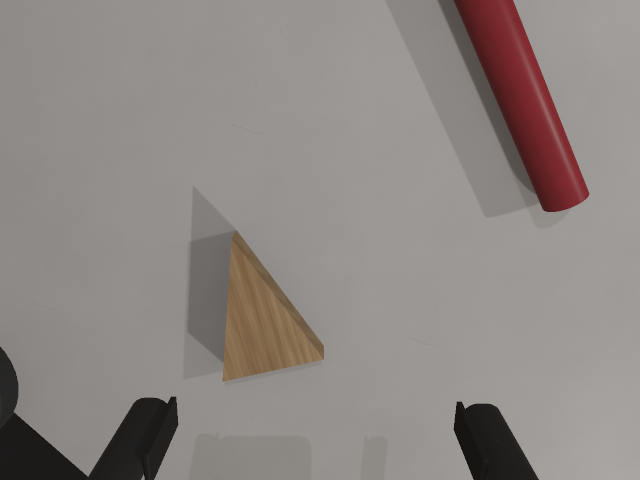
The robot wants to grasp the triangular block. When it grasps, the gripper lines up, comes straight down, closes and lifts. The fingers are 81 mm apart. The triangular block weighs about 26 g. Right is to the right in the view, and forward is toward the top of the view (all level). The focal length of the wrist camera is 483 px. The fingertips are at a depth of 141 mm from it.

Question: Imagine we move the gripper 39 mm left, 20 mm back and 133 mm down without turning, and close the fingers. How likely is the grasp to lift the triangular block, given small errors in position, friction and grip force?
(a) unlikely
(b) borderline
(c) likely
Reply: b

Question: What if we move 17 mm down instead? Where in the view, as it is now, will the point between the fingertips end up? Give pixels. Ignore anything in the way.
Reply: (316, 380)

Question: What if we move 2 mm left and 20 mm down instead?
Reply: (311, 375)

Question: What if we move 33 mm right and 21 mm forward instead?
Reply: (435, 347)

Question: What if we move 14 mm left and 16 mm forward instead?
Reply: (265, 363)

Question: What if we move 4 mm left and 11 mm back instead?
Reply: (303, 445)

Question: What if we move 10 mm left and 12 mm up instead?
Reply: (278, 439)
